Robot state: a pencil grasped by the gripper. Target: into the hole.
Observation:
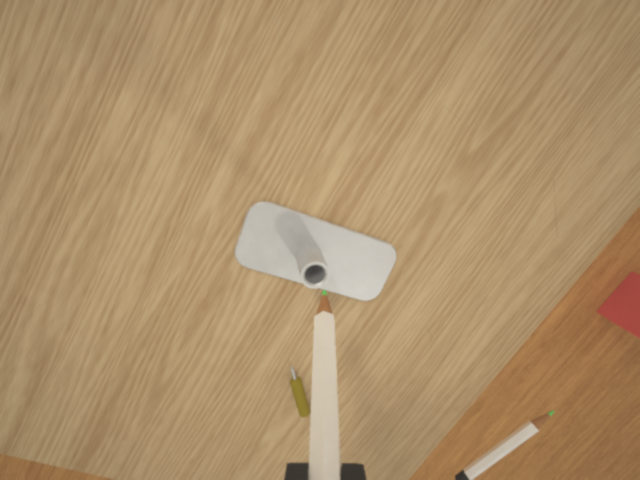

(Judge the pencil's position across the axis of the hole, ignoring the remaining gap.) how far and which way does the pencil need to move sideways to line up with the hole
2.0 mm left

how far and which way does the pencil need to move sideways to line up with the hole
2.0 mm left

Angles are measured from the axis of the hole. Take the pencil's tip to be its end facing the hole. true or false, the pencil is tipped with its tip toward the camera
true

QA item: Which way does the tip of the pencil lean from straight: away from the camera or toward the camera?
The tip leans 4° toward the camera.

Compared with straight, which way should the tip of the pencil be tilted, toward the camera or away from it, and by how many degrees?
Away from the camera, 4°

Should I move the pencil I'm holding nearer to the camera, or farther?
I should move it farther.

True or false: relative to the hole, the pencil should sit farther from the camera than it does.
True

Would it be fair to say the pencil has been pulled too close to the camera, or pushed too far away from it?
pulled

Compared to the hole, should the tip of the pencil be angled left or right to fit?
Left.
